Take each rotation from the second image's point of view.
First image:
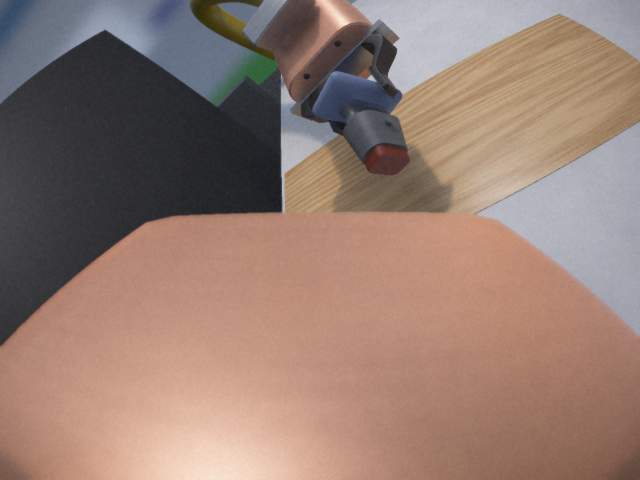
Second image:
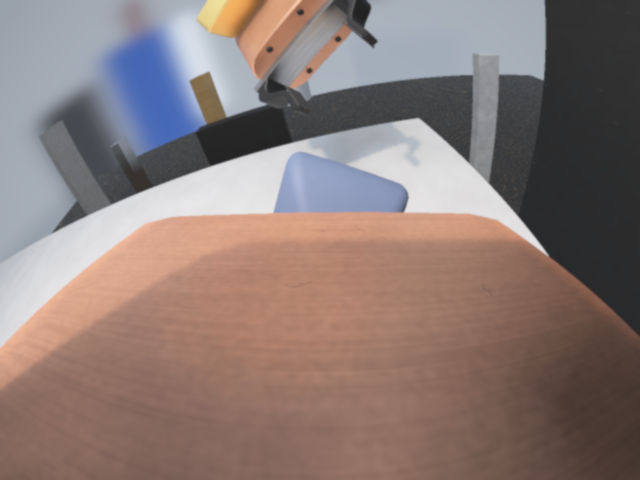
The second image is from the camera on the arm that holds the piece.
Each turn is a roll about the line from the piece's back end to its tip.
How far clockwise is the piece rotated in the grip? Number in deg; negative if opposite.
18
